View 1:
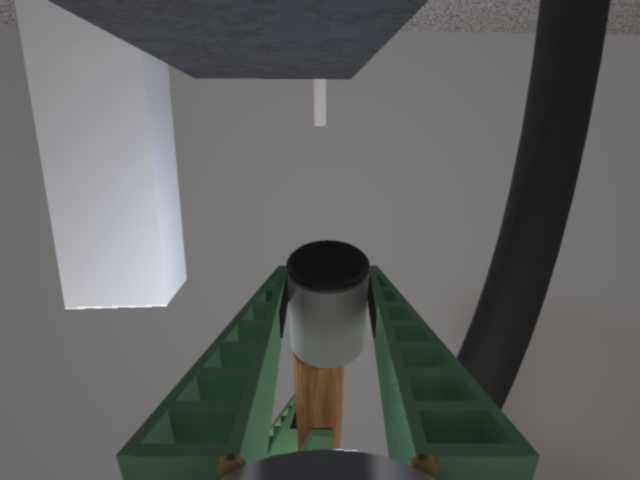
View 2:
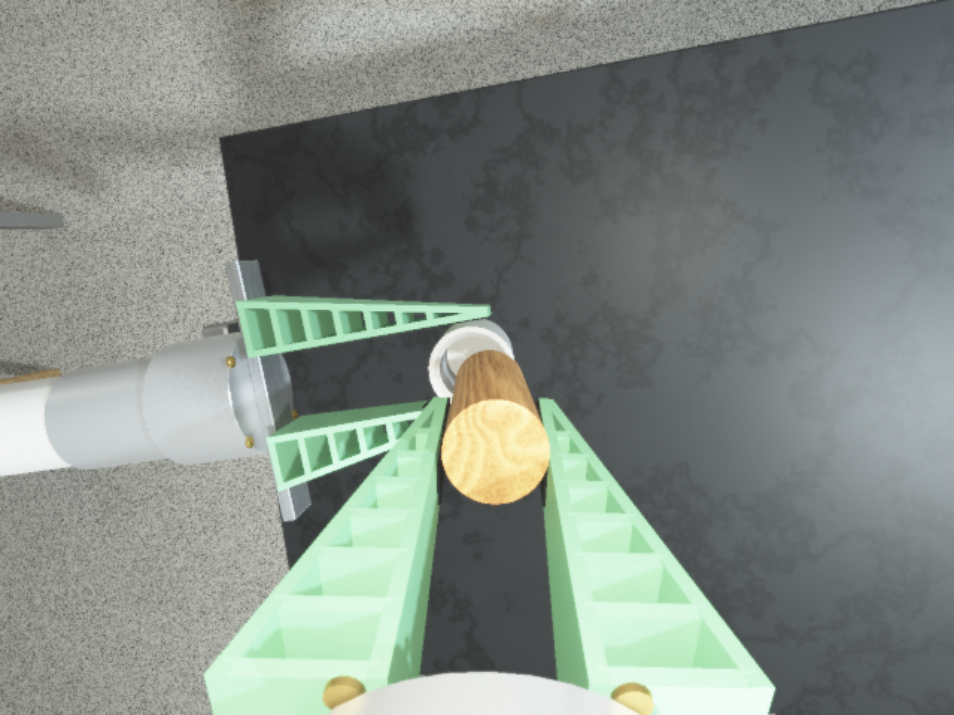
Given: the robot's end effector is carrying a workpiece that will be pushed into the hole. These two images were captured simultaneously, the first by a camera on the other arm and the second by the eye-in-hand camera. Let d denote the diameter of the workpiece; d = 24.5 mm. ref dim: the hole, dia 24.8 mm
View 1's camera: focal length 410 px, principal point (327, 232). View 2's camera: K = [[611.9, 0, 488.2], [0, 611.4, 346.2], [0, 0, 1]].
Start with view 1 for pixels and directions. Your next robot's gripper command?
Move the workpiece 4.0 mm right and 6.2 mm towards the camera. Then slide it straight in.
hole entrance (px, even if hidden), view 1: (327, 339)
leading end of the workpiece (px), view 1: (318, 349)
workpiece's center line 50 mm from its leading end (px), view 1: (319, 415)
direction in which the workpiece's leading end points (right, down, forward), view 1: [0.01, -0.86, -0.52]
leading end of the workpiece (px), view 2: (489, 383)
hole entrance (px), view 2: (471, 369)
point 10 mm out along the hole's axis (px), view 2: (470, 374)
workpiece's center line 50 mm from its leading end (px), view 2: (492, 418)
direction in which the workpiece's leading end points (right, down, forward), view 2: [-0.02, -0.13, 0.99]
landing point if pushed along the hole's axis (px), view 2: (489, 377)
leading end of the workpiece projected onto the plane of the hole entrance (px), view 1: (318, 329)
